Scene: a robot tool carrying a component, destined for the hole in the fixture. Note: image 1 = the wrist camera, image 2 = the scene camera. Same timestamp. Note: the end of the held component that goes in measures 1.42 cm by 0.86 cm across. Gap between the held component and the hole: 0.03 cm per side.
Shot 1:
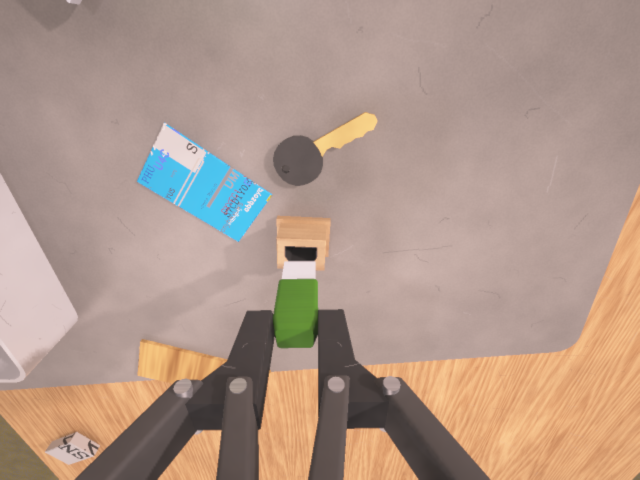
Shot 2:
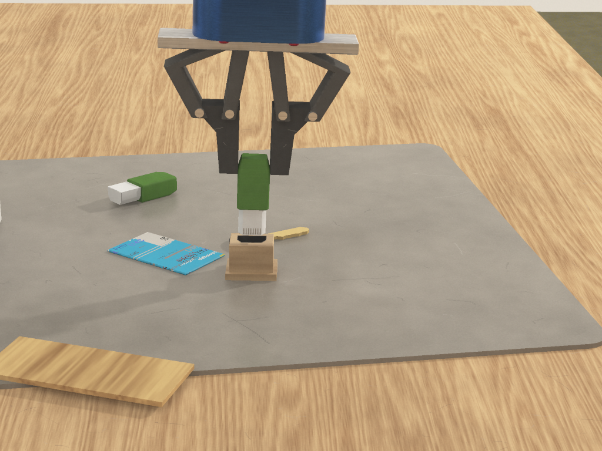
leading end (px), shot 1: (300,268)
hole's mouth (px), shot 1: (300,255)
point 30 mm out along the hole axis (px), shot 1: (295,297)
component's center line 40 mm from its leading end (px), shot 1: (295,335)
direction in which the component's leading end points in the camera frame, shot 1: [-0.01, -0.52, 0.86]
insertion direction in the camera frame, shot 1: [0.03, -0.52, 0.86]
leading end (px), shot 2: (251,232)
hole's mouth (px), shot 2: (251,239)
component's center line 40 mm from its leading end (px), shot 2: (254,159)
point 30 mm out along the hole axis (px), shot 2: (251,185)
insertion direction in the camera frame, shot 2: [-0.01, 0.93, 0.36]
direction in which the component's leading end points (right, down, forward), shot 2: [-0.05, 0.93, 0.36]
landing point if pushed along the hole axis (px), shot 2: (251,241)
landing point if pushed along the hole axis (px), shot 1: (301,262)

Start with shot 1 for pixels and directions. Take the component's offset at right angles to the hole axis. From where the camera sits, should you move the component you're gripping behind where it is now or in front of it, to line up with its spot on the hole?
In front

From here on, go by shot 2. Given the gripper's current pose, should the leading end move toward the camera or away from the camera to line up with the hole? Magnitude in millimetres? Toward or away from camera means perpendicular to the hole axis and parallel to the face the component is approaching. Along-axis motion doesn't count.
away, 3.9 mm

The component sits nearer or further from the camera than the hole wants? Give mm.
Nearer, 3.9 mm.
